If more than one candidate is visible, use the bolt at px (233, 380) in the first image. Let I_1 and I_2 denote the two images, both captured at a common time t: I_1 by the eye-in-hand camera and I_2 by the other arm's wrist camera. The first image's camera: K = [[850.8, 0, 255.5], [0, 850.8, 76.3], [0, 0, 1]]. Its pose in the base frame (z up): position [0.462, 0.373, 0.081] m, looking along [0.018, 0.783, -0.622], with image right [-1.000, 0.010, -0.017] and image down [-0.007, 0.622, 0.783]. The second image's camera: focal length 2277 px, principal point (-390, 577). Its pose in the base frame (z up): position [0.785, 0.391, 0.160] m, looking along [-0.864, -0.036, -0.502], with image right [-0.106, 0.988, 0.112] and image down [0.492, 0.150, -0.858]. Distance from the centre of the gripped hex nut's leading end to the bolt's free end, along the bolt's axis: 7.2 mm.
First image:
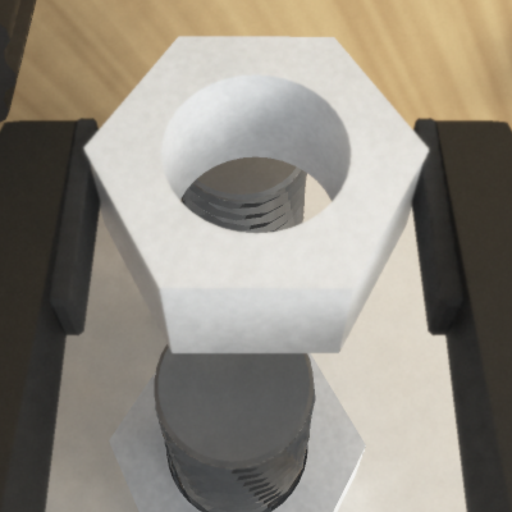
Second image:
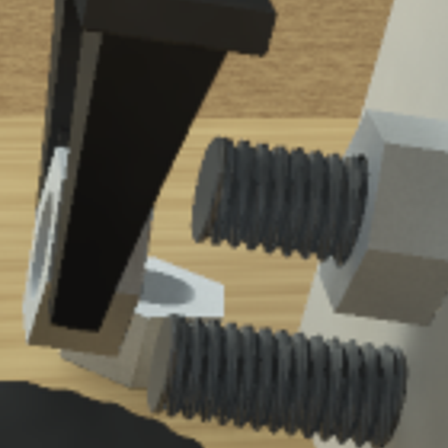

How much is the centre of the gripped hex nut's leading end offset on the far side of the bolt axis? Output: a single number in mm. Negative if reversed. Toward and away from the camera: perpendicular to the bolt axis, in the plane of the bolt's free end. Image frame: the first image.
13
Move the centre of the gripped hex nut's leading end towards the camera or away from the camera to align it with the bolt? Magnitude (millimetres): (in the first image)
Towards, 13 mm
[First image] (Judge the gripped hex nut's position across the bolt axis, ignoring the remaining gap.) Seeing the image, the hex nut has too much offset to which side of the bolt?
The right
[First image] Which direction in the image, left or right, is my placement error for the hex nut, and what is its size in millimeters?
Right, 2 mm
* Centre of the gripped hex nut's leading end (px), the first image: (255, 226)
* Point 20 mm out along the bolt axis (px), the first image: (229, 292)
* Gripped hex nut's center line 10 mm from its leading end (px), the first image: (256, 171)
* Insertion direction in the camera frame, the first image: [0.00, 0.62, 0.78]
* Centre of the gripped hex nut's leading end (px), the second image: (133, 258)
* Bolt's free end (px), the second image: (204, 189)
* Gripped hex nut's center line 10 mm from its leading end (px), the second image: (65, 249)
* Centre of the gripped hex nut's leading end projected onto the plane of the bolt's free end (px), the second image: (182, 266)
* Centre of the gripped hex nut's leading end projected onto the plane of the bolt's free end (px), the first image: (255, 259)
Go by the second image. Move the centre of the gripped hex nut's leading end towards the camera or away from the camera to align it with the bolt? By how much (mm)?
Towards, 6 mm
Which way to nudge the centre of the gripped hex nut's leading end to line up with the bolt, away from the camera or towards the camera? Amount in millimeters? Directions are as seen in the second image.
Towards, 6 mm
